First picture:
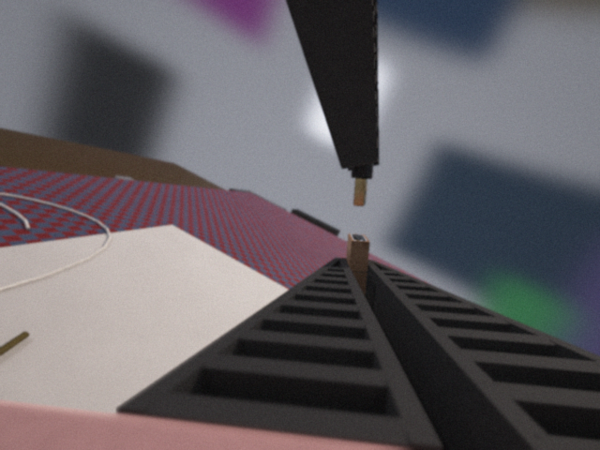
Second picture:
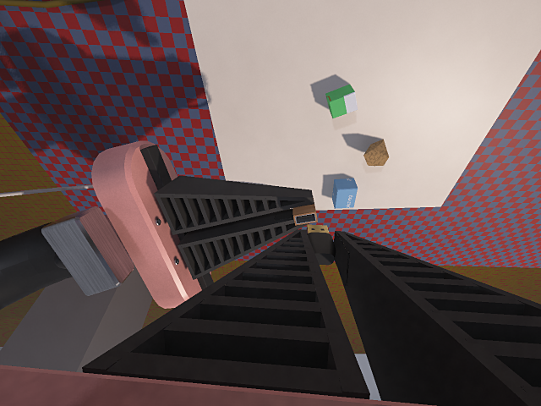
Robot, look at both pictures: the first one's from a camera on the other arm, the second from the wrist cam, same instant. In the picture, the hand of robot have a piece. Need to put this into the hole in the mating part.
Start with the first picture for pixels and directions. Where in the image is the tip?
(359, 205)
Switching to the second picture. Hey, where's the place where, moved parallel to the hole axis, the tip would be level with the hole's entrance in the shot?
(314, 217)
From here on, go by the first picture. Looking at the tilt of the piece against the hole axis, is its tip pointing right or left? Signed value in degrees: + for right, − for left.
0
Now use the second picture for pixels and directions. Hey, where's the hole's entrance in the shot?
(305, 218)
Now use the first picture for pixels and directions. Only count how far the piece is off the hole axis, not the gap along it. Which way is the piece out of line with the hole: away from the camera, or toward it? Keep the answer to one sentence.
It is out of line away from the camera.
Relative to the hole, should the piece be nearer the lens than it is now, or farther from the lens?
Nearer
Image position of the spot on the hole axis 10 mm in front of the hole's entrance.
(360, 215)
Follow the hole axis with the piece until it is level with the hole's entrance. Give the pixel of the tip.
(357, 234)
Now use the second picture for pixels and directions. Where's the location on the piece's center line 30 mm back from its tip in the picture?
(322, 258)
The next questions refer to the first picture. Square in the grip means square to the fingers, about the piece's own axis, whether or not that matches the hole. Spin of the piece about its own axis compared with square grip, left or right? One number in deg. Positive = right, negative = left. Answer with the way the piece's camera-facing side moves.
0
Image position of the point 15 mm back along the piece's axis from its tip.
(362, 171)
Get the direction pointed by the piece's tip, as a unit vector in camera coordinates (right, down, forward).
[-0.04, 0.99, 0.17]
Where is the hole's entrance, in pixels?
(358, 237)
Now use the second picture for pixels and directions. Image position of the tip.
(316, 228)
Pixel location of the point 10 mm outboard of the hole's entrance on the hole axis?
(306, 226)
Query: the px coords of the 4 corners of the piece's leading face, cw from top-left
(306, 224), (327, 225), (326, 231), (306, 230)
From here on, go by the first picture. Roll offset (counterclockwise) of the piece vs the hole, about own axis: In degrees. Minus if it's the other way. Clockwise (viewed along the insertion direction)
-13
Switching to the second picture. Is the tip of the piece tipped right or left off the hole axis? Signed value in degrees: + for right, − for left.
0
